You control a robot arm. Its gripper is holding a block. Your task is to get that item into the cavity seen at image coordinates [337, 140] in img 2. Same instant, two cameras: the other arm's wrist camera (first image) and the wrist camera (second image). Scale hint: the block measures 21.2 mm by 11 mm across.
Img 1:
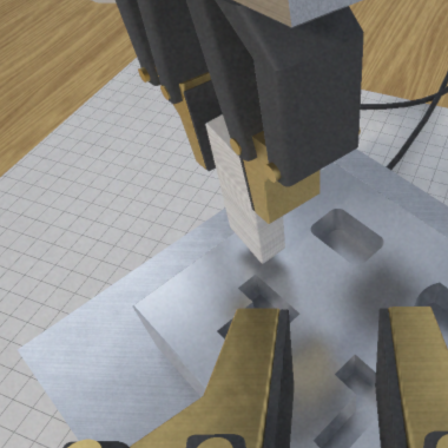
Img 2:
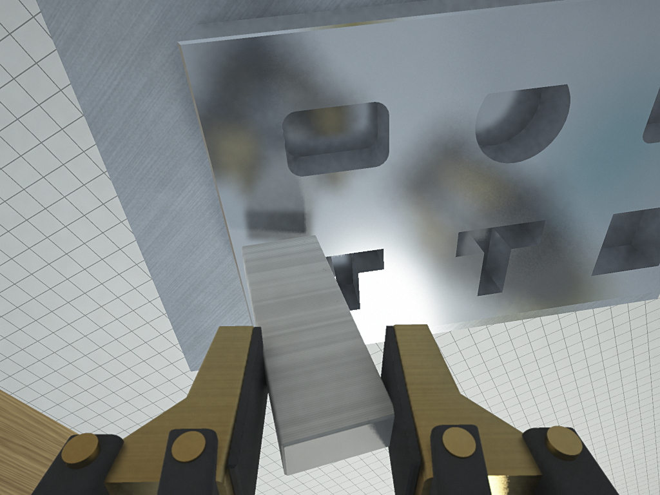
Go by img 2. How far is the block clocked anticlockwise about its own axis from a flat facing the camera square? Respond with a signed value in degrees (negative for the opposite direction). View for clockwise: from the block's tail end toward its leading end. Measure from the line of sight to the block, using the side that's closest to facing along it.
-11
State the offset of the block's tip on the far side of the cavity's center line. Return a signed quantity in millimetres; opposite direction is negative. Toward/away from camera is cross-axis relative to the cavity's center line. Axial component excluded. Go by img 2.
27.6
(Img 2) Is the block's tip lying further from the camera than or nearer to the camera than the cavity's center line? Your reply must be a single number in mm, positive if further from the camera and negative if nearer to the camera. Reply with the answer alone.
27.6
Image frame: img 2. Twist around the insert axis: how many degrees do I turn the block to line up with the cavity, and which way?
5°, counterclockwise
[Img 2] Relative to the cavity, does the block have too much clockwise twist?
Yes.
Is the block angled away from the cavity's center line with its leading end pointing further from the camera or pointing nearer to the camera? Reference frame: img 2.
Nearer
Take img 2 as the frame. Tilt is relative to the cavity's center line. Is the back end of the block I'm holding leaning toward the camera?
No.
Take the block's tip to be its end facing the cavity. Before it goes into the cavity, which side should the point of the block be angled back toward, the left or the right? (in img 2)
It should be angled back toward the right.
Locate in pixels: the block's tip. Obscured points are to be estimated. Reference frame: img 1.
(257, 237)
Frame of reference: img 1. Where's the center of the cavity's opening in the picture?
(346, 235)
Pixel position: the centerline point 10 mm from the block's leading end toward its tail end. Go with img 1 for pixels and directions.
(255, 223)
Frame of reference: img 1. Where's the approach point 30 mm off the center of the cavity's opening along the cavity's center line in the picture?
(346, 183)
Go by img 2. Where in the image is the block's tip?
(280, 255)
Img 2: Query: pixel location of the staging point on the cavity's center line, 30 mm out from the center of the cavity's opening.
(358, 191)
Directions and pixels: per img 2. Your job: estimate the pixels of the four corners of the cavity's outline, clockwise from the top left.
(280, 113), (389, 100), (389, 165), (289, 178)
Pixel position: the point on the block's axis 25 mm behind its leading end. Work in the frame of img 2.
(299, 316)
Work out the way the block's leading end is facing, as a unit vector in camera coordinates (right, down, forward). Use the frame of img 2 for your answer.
[-0.28, -0.58, 0.77]
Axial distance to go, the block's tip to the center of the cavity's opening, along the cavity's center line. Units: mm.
8.0 mm
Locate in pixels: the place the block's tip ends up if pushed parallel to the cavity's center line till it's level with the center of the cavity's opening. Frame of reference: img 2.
(279, 240)
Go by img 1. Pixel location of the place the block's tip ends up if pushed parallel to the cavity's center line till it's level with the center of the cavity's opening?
(260, 249)
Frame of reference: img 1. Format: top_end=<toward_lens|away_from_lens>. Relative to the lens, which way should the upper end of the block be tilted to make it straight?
top_end=away_from_lens
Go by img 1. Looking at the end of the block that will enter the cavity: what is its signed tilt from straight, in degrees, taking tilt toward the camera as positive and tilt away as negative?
-9°
